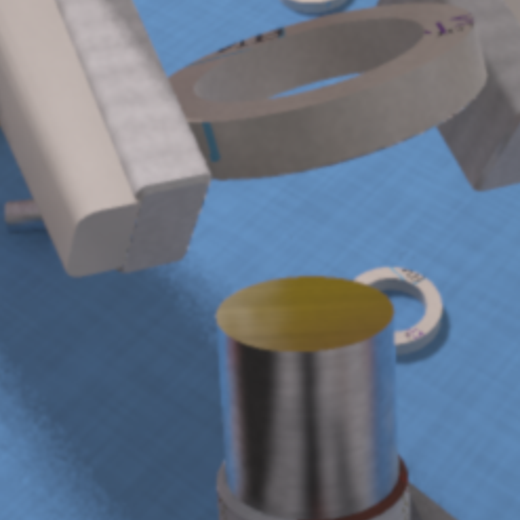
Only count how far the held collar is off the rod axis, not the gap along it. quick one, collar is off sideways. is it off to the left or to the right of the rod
to the right
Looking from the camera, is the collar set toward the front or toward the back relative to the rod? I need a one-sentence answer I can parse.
It is set toward the front.
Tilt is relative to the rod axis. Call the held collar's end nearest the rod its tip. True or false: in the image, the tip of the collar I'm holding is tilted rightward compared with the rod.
True
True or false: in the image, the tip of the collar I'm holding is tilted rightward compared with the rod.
True
